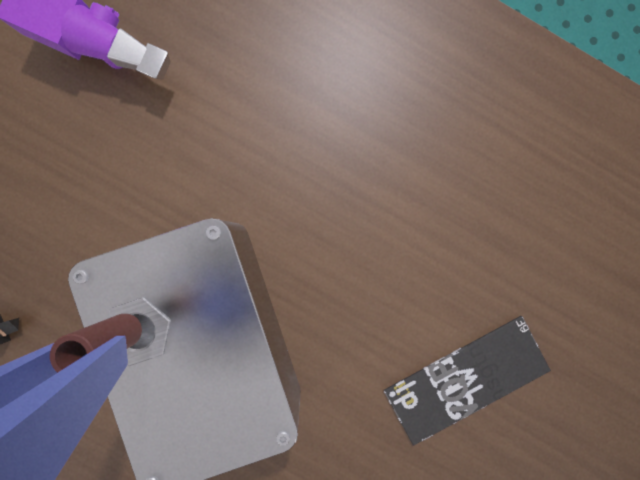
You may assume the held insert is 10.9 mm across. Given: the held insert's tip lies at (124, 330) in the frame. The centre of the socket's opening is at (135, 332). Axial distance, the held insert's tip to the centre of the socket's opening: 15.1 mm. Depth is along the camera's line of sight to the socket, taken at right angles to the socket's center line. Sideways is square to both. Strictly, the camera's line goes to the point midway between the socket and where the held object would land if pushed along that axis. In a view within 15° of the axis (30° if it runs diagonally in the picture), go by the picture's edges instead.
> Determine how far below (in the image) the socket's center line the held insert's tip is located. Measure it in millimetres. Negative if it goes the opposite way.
-2.2

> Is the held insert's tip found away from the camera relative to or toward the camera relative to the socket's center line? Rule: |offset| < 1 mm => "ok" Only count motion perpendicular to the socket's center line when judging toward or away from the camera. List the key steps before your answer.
Leading end at (124, 330), socket at (135, 332)
Gap along the axis ≈ 15.1 mm
Pushed straight in, it lands at (146, 319)
Its miss has a component of 15.2 px toward the camera
Scale that way ≈ 2.82 px/mm
Offset = 15.2 / 2.82 = 5.4 mm
So: toward

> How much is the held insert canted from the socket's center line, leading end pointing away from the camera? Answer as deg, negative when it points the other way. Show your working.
If it were straight, the held insert would be seen about 30° from end-on
It's seen about 29° from end-on
Its back end leans 30 - 29 = 1° toward the camera, so its leading end points away from the camera
So: 1

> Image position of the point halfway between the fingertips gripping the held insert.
(101, 348)

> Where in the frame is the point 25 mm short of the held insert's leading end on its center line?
(72, 355)

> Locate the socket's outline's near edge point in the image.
(151, 324)

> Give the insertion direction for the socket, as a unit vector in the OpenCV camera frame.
[-0.02, -0.01, 1.00]

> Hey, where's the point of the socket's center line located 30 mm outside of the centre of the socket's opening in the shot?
(82, 360)

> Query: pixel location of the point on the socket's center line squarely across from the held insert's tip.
(112, 344)

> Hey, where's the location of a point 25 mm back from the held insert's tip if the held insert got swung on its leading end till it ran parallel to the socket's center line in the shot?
(72, 356)

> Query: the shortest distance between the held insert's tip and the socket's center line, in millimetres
5.8 mm
